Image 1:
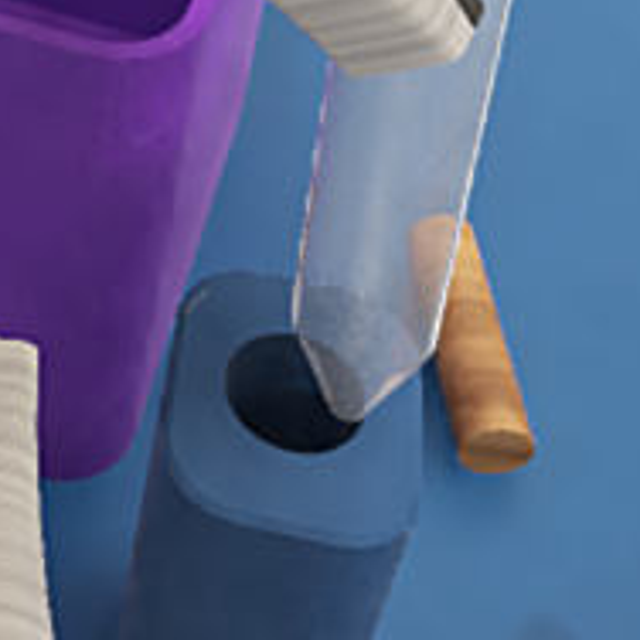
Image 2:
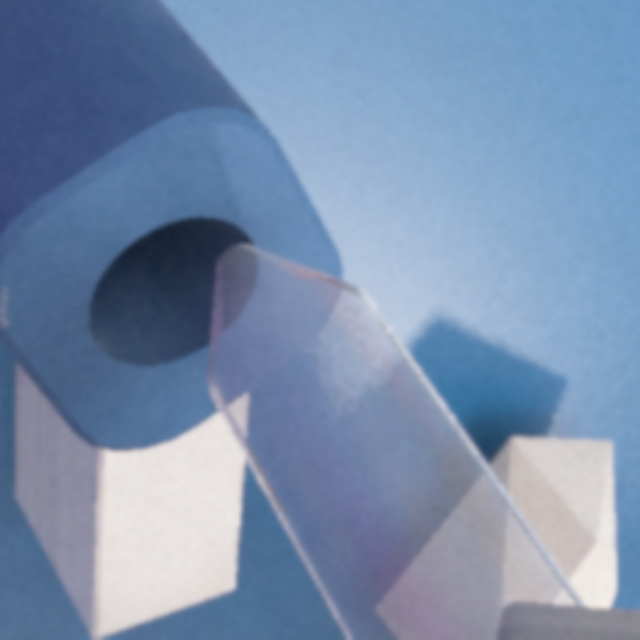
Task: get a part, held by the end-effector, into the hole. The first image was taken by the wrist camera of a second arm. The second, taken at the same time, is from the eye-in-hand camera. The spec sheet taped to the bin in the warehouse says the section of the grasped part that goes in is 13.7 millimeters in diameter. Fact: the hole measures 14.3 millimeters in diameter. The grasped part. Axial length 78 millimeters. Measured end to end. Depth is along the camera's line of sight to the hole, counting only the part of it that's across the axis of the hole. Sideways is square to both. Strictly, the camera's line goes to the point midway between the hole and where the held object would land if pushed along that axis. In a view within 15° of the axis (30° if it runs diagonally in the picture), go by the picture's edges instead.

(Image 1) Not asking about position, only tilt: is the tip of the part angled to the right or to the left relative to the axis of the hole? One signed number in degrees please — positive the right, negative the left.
4
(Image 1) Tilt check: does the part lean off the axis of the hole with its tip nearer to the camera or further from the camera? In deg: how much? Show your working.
Tip at (347, 407)
30 mm back along its center line: (389, 183)
If it were straight, that would be at (408, 204)
The difference has a component of 15.0 px further from the camera
At about 7.89 px/mm, that's 15.0 / 7.89 = 1.9 mm
Its tail end leans asin(1.9 / 30) = 4° that way, so its tip points nearer to the camera
=> 4 degrees nearer
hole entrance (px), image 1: (294, 391)
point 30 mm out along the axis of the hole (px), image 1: (348, 188)
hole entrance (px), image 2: (175, 292)
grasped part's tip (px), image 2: (237, 262)
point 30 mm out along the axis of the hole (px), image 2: (355, 548)
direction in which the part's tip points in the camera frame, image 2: [-0.48, -0.48, 0.73]
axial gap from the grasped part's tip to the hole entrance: 0.3 mm
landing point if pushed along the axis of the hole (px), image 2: (235, 259)
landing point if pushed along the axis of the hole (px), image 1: (346, 409)
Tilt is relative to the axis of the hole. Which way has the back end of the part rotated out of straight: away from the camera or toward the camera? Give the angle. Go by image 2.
Toward the camera, 4°
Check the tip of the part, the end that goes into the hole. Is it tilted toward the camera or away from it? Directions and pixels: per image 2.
Away from it
